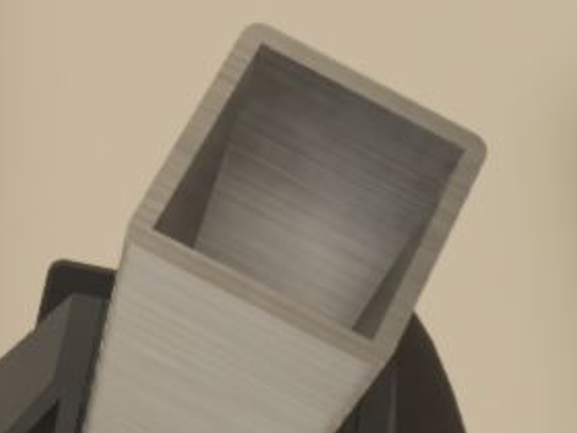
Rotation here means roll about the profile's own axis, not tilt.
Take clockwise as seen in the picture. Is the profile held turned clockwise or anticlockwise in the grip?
clockwise
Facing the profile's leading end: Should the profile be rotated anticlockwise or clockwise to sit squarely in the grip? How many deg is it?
anticlockwise, 17 degrees
